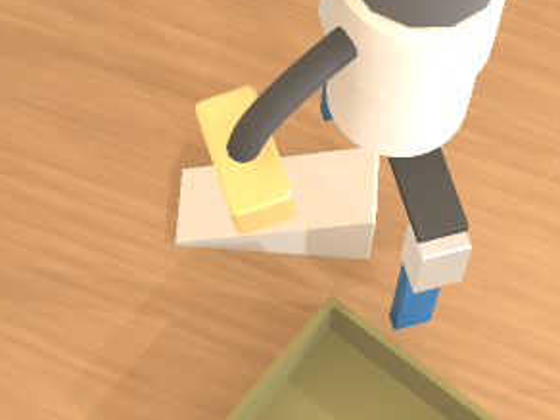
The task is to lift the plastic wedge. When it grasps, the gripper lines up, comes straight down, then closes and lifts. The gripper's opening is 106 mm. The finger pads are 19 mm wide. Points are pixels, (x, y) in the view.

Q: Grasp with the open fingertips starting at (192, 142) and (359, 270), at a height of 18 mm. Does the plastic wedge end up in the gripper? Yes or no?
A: No
